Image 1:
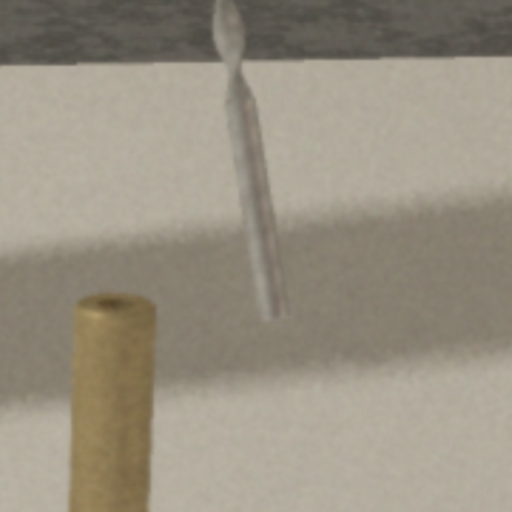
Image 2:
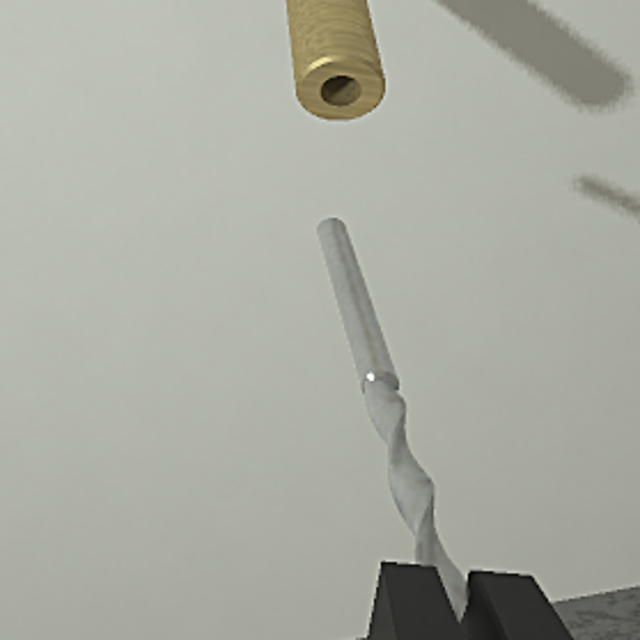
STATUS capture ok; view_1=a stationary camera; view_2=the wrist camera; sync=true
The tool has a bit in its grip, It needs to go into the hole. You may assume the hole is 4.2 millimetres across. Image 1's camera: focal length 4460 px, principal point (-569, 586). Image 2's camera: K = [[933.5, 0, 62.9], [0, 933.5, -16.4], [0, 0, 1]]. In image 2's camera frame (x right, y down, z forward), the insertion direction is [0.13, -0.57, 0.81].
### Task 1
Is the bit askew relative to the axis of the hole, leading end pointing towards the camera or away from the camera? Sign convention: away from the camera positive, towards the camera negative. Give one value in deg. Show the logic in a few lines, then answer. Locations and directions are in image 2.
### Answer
If it were straight, the bit would be seen about 49° from end-on
It's seen about 35° from end-on
Its rear end leans 49 - 35 = 14° towards the camera, so its leading end points away from the camera
Final answer: 14

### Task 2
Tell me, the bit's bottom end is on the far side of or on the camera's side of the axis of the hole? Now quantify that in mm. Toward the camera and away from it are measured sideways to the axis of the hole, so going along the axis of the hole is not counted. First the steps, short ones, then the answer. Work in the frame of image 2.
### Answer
Image 2: leading end at (331, 228), hole at (340, 91)
Image 1: leading end at (275, 319), hole at (115, 303)
Let g be the gap along the axis, d the offset away from image 2's camera, and s the offset to the right in image 2
s ≈ -3.1 mm
In image 2 it looks 15.4 mm out along the axis: 0.66 g + 0.75 d + 0.02 s = 15.4
In image 1 it looks -1.3 mm out along the axis: 0.96 g - 0.09 d + 0.28 s = -1.3
Solving: g = 1.4 mm, d = 19.4 mm
Final answer: Far side, 19.4 mm
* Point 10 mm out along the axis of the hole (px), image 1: (118, 218)
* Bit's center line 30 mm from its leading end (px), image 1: (231, 49)
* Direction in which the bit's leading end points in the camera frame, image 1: [0.19, 0.97, 0.15]
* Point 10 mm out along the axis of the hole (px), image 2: (352, 159)
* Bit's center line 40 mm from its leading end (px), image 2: (428, 538)
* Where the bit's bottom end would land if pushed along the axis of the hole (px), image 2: (329, 219)
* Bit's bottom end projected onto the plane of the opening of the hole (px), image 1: (274, 332)
